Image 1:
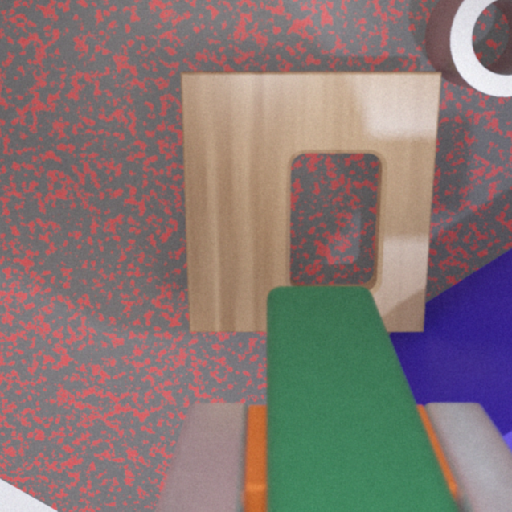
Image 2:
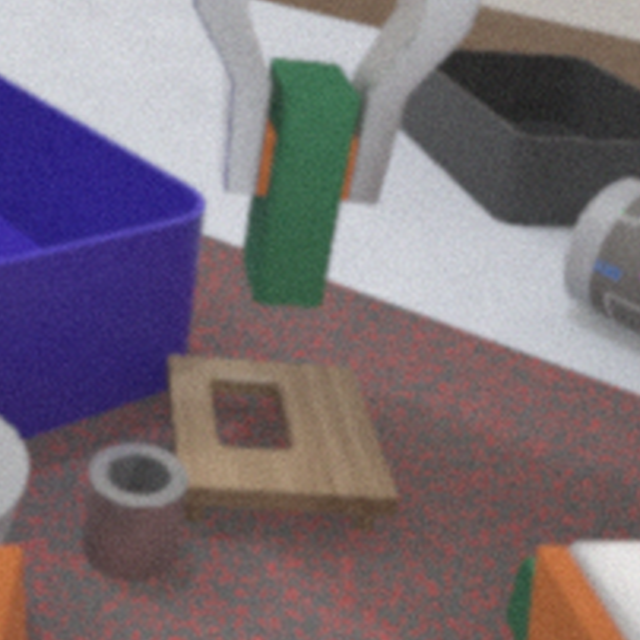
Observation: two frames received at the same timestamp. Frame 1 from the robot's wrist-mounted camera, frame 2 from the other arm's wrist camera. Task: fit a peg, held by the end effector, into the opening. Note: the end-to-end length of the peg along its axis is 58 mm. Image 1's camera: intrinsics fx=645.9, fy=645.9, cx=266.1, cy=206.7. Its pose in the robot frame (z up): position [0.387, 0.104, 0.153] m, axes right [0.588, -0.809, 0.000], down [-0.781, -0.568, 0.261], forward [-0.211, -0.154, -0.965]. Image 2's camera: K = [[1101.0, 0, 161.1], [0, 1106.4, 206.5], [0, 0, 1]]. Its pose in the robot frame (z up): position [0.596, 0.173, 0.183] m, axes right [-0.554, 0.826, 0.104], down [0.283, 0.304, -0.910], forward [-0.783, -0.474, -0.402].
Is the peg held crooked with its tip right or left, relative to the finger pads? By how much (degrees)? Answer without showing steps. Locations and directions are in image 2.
0°
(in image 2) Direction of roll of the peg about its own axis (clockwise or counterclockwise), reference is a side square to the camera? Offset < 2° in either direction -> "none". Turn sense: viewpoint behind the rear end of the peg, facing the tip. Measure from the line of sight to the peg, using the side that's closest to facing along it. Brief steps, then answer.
Across its tip, its midline runs from (246, 275) to (314, 281)
Square to the camera, that would run from (246, 272) to (314, 284)
So it's rolled about 12° counterclockwise
So: counterclockwise
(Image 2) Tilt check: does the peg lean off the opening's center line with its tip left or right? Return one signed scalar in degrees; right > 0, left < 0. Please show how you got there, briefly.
Tip at (280, 278)
50 mm back along its center line: (308, 106)
If it were straight, that would be at (308, 106)
The difference has a component of 0.0 px right
At about 3.89 px/mm, that's 0.0 / 3.89 = 0.0 mm
Its rear end leans asin(0.0 / 50) = 0° that way
So: 0
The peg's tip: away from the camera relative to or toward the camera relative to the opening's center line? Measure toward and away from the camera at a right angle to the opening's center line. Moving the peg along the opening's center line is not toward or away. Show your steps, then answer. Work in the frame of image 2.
Image 2: tip at (280, 278), opening at (250, 410)
Image 1: tip at (318, 366), opening at (335, 225)
Let g be the gap along the axis, d the offset away from image 2's camera, and s the offset to the right in image 2
s ≈ 2.3 mm
In image 2 it looks 36.9 mm out along the axis: 0.84 g + 0.55 d = 36.9
In image 1 it looks 23.3 mm out along the axis: 0.31 g + 0.81 d - 0.51 s = 23.3
Solving: g = 32.2 mm, d = 17.9 mm
So: away
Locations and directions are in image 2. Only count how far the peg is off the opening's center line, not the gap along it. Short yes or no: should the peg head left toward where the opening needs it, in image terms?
Yes
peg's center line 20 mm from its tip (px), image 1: (328, 431)
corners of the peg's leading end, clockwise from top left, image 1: (266, 285), (373, 285), (366, 441), (266, 441)
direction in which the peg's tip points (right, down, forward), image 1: [0.00, -0.26, 0.97]
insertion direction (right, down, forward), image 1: [0.00, -0.26, 0.97]
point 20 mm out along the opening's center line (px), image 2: (260, 347)
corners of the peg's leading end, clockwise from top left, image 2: (240, 250), (305, 255), (324, 309), (253, 303)
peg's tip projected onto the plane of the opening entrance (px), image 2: (264, 377)
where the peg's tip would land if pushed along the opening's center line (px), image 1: (307, 296)
